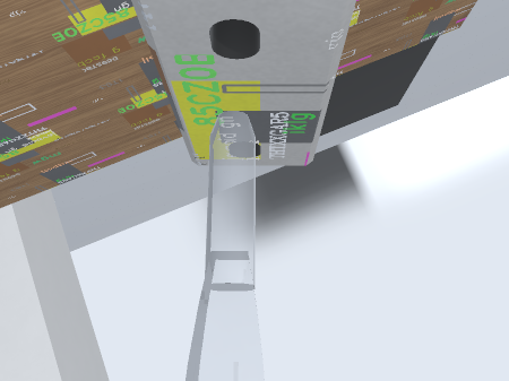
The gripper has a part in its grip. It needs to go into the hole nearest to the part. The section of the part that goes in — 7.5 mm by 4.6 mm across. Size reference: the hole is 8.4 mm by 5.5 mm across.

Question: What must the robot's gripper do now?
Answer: It's lined up and straight, so slide it straight in.
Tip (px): (233, 120)
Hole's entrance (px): (235, 40)
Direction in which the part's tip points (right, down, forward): [0.00, -0.94, 0.34]
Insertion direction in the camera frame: [0.00, -0.94, 0.33]
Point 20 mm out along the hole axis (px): (232, 218)
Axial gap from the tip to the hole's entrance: 10 mm
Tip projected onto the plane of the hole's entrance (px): (235, 40)
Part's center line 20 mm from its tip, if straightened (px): (230, 319)
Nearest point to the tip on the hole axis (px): (233, 120)
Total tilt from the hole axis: 0 degrees
